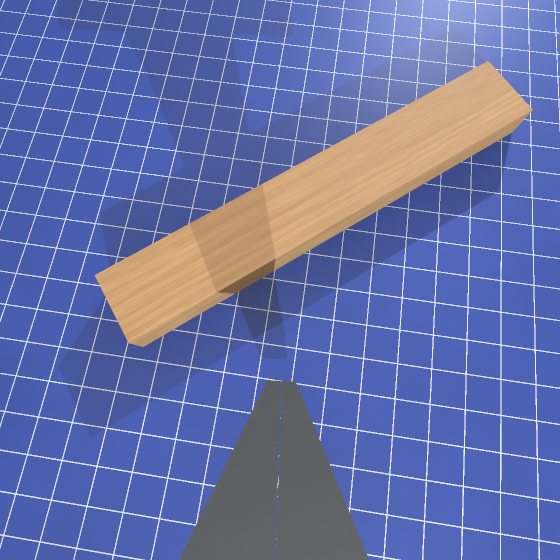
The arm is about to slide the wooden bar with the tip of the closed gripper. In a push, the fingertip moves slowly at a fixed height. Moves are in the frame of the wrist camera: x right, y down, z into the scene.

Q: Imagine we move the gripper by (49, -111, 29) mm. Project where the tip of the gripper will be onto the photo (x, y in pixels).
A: (373, 159)

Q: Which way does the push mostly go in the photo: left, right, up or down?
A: up

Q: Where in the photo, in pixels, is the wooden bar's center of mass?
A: (324, 196)

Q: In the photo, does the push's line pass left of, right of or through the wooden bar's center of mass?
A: Right of it

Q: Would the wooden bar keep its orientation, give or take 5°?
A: No

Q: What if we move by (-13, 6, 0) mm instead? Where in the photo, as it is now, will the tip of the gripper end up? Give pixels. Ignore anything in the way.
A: (252, 398)
